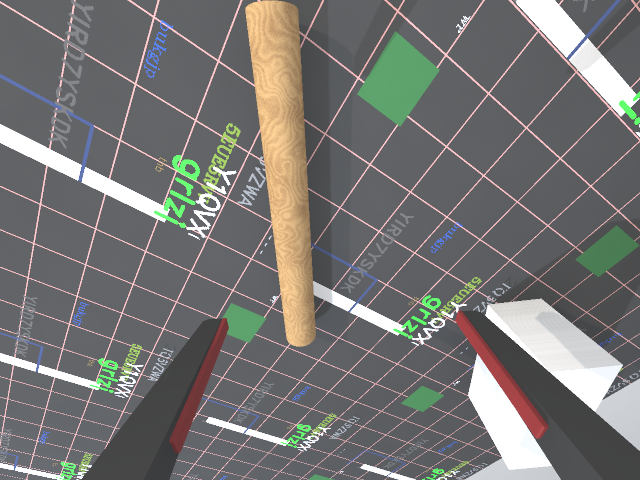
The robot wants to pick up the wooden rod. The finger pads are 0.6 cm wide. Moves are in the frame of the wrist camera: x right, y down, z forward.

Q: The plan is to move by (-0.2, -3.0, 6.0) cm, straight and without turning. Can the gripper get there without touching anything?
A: Yes.
